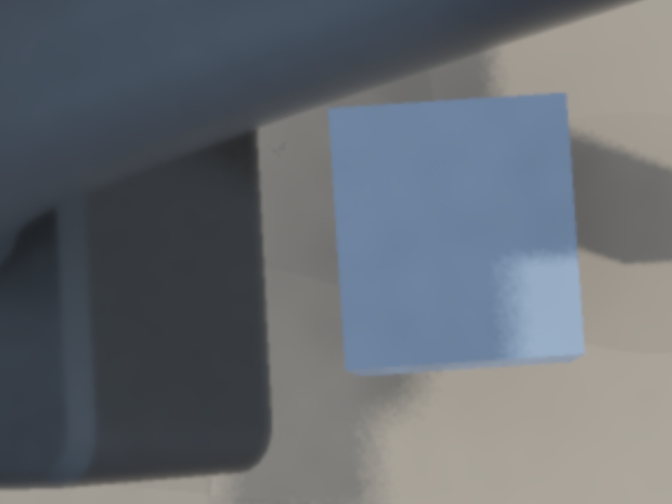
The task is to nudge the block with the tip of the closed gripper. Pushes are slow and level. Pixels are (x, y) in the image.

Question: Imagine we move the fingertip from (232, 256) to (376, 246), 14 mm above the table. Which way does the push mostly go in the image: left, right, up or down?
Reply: right

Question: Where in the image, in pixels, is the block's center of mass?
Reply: (457, 243)

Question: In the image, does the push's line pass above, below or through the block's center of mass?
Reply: Through it

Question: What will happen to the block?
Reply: It slides along with almost no turn.
